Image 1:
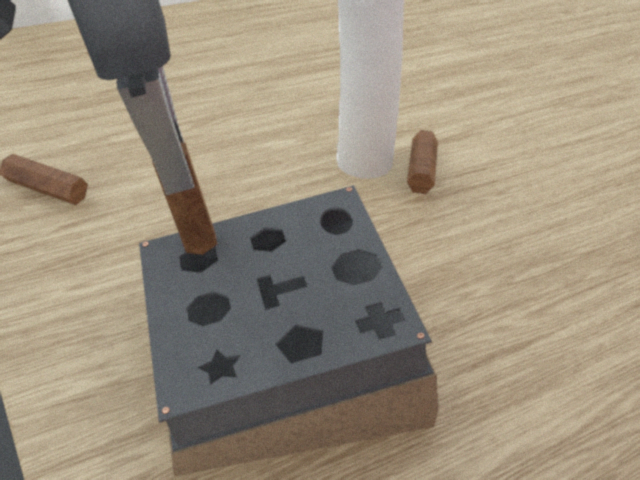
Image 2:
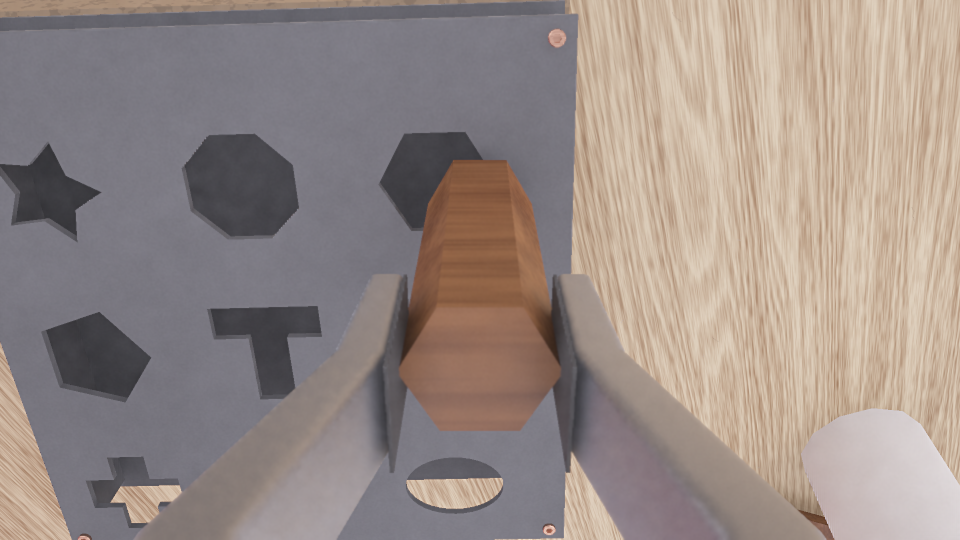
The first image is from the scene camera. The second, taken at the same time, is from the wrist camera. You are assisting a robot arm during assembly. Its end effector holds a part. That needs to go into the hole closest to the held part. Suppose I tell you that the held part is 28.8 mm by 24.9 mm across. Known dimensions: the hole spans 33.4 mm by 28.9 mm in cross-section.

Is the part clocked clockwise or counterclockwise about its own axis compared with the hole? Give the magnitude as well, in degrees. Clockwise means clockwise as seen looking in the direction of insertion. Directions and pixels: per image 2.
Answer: Clockwise, 2°
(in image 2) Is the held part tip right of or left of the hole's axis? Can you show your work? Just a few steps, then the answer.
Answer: Tip at (480, 203), hole at (437, 183)
Gap along the axis ≈ 5.1 mm
Pushed straight in, it lands at (479, 197)
Its miss has a component of 43.4 px right
Scale that way ≈ 3.54 px/mm
Offset = 43.4 / 3.54 = 12.3 mm
Final answer: Right
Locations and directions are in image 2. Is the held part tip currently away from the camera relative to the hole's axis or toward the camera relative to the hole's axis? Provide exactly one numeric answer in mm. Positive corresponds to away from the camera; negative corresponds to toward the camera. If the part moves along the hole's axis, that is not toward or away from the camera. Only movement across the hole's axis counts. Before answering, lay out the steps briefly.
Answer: Image 2: tip at (480, 203), hole at (437, 183)
Image 1: tip at (200, 242), hole at (198, 258)
Let g be the gap along the axis, d the offset away from image 2's camera, and s the offset to the right in image 2
s ≈ 12.3 mm
In image 2 it looks 3.8 mm out along the axis: 0.33 g + 0.94 d - 0.08 s = 3.8
In image 1 it looks 11.3 mm out along the axis: 0.76 g - 0.12 d + 0.64 s = 11.3
Solving: g = 5.0 mm, d = 3.3 mm
Final answer: 3.3
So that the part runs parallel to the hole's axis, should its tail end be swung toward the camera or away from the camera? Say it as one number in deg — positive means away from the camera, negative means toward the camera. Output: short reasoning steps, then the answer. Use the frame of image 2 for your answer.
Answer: Tip at (480, 203)
50 mm back along its center line: (480, 281)
If it were straight, that would be at (480, 285)
The difference has a component of 3.8 px toward the camera
At about 4.12 px/mm, that's 3.8 / 4.12 = 0.9 mm
Its tail end leans asin(0.9 / 50) = 1° that way, so its tip points away from the camera
Final answer: 1
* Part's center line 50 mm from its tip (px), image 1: (183, 192)
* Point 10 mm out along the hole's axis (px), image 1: (195, 249)
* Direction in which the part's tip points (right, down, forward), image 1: [0.15, 0.73, 0.66]
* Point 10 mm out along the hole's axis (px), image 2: (435, 195)
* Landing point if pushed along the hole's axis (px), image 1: (202, 247)
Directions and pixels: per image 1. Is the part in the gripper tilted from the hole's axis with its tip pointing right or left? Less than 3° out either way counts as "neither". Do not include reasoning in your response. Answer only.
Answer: neither
